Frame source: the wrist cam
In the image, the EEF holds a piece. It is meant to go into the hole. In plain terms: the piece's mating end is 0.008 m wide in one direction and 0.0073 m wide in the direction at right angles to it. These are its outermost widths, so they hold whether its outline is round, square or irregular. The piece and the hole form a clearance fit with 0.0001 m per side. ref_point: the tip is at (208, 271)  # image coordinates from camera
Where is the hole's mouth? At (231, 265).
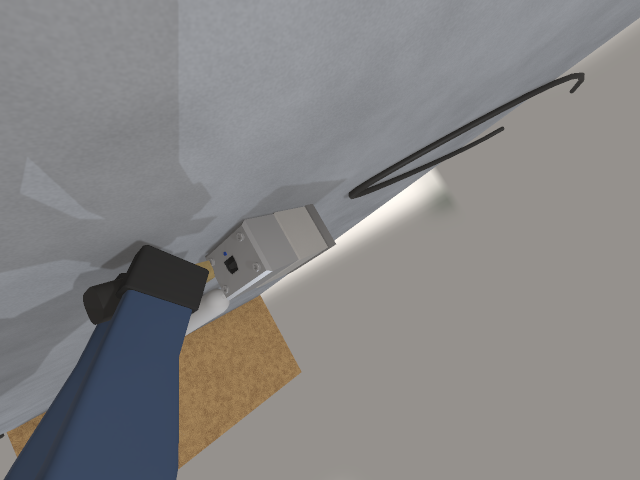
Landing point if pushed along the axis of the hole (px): (241, 260)
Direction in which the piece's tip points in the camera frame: [0.51, -0.16, 0.85]

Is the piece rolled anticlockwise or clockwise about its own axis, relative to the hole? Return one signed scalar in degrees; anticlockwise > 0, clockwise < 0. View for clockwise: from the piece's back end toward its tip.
-1

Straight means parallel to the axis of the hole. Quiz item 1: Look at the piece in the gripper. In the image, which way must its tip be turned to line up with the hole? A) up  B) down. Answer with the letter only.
A

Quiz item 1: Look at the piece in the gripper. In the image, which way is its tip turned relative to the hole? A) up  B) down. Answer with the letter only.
B

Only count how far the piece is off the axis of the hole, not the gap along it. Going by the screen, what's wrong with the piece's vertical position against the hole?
It's high
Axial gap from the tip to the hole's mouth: 18.5 mm
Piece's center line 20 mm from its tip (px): (161, 285)

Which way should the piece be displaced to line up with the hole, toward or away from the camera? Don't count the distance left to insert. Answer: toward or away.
away
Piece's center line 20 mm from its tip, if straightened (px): (161, 288)
